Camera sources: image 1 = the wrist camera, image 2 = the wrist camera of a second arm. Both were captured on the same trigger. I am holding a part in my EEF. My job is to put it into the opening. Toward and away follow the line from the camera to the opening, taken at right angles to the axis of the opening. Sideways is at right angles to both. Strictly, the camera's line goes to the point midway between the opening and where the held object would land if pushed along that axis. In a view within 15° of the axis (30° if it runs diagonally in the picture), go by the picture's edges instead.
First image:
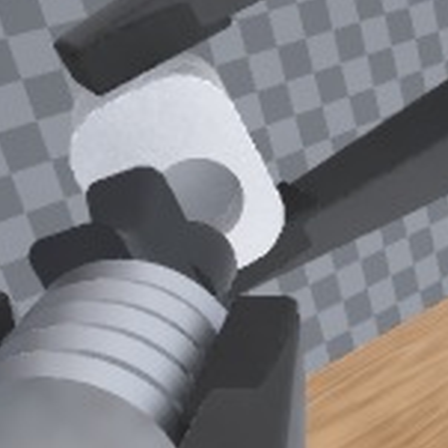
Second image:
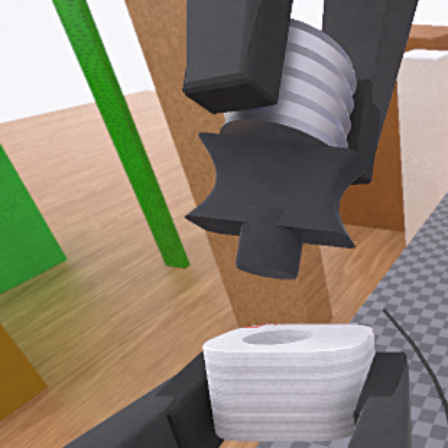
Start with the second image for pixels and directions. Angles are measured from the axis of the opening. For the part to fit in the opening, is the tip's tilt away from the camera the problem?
No
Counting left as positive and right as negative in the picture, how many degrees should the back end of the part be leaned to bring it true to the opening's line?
13.3°
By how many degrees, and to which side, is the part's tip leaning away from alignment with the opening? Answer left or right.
13.3 degrees, left
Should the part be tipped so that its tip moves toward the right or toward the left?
Its tip should move toward the right.
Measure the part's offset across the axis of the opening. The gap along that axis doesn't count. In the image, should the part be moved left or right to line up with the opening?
Right
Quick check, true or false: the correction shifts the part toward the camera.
True
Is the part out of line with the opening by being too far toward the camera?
No
